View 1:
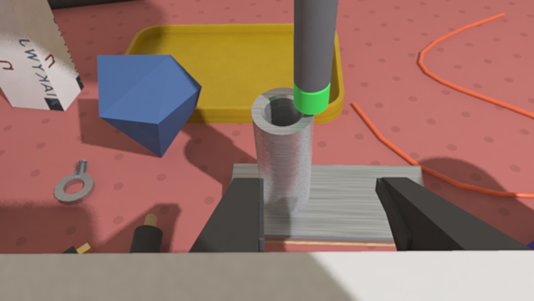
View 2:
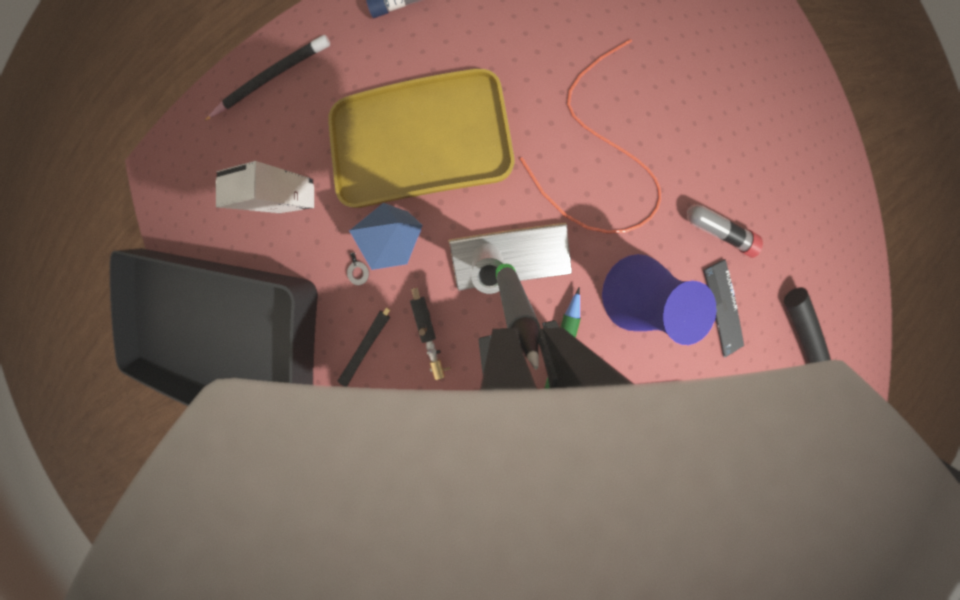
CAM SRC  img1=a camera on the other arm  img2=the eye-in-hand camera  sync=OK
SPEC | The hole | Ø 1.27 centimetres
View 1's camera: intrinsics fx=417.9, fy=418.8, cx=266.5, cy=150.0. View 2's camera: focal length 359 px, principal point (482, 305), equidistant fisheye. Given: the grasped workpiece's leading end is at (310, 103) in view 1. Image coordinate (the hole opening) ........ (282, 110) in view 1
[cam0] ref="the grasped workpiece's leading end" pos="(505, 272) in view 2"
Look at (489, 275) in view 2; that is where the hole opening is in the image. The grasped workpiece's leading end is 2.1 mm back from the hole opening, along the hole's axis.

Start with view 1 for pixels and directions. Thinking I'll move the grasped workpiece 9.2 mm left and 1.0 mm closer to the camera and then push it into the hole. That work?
Yes. It's already straight, so go ahead.
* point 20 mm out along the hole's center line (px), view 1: (281, 64)
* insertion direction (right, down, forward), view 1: [0.05, 0.59, 0.80]
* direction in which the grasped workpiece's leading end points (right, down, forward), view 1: [0.05, 0.59, 0.80]
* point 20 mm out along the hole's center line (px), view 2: (490, 285)
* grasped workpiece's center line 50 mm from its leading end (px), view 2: (514, 299)
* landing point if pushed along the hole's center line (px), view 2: (505, 271)
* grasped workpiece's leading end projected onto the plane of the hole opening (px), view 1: (310, 107)
